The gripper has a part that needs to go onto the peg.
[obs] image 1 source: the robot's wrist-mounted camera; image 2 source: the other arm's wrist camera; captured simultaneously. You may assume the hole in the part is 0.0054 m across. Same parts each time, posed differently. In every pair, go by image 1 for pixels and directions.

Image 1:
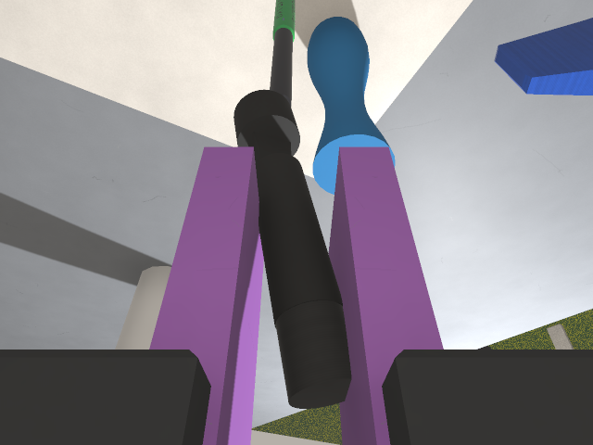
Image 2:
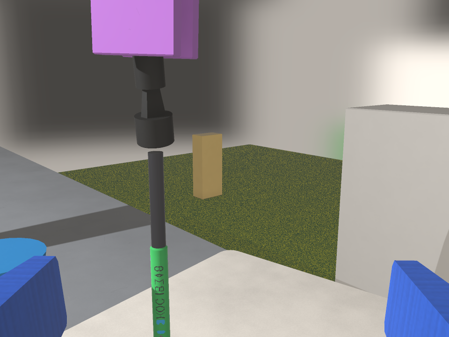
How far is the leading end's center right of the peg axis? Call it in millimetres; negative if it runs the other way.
-3.4

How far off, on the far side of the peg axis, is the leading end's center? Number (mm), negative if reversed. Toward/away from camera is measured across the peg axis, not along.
+1.5

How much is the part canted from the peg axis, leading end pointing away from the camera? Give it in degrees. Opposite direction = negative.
+2

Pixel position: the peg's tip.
[279, 104]

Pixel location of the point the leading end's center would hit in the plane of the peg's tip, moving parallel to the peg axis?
[263, 108]

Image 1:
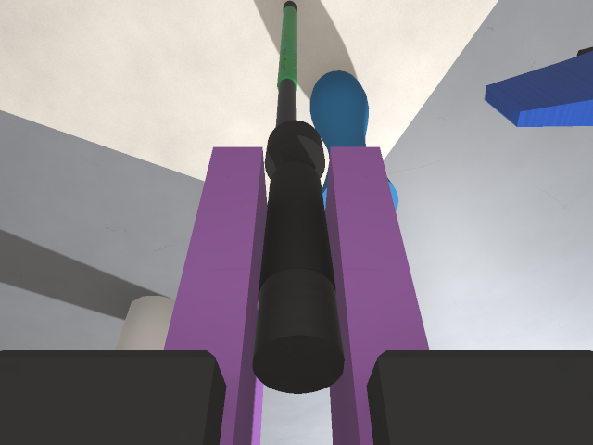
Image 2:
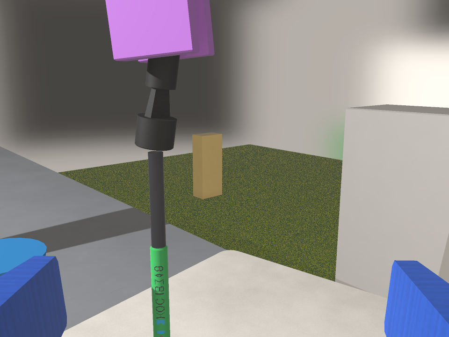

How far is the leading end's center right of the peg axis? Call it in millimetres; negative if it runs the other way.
+2.2

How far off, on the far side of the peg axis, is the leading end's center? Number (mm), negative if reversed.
-0.7

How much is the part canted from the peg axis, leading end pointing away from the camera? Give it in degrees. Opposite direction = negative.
+9

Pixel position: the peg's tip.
[285, 143]

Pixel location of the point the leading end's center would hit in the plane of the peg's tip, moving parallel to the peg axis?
[294, 141]

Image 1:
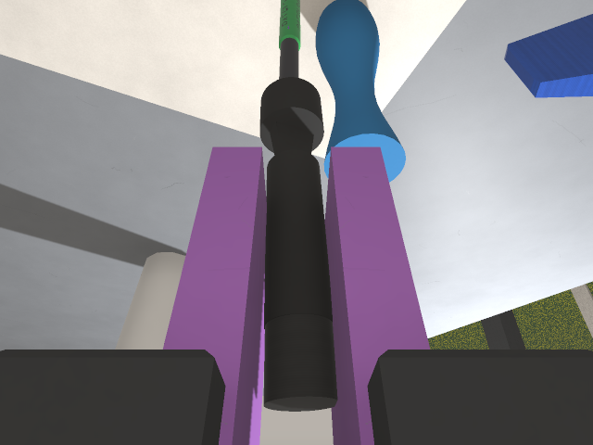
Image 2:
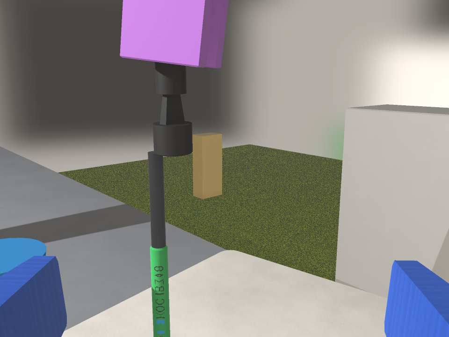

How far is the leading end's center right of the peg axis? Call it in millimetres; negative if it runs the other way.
+0.5

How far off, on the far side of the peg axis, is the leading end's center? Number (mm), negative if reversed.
-6.7

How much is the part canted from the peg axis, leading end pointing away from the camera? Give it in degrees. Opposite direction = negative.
0

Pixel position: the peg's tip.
[288, 126]

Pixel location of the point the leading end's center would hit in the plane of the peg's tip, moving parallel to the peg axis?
[290, 101]
